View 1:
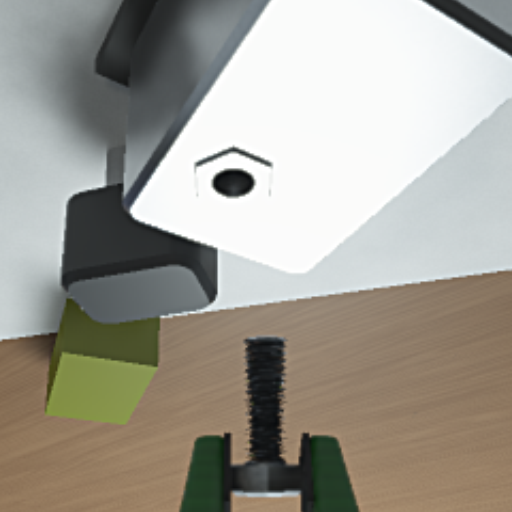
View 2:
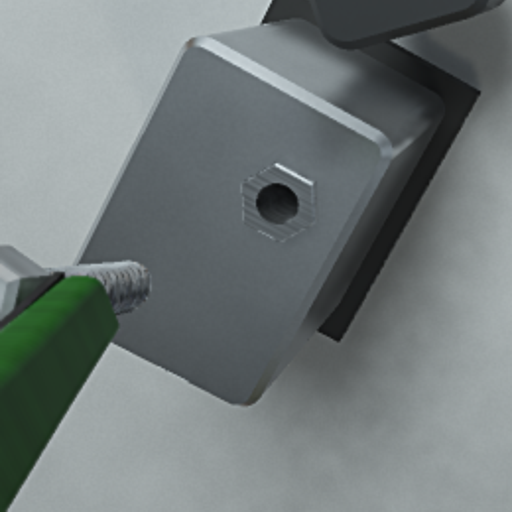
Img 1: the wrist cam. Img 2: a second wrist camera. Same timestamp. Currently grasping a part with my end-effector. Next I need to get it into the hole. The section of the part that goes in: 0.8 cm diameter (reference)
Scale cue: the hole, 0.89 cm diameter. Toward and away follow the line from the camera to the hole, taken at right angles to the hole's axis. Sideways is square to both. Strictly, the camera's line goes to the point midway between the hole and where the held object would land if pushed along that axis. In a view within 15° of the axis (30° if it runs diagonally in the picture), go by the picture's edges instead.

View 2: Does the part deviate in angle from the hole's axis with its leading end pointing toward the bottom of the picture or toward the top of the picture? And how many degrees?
18° down

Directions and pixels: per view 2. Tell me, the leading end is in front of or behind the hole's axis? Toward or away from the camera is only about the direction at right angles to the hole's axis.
behind

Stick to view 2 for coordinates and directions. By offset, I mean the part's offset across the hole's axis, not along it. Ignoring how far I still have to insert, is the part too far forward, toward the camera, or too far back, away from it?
It's too far back.
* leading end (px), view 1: [265, 338]
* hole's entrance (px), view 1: [233, 183]
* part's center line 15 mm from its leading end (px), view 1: [265, 421]
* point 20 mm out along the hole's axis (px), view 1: [233, 270]
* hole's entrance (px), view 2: [277, 203]
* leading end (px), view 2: [127, 286]
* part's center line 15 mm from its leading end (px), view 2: [48, 297]
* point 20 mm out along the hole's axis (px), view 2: [219, 244]
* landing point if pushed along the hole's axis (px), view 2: [250, 206]
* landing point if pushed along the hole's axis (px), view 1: [262, 181]
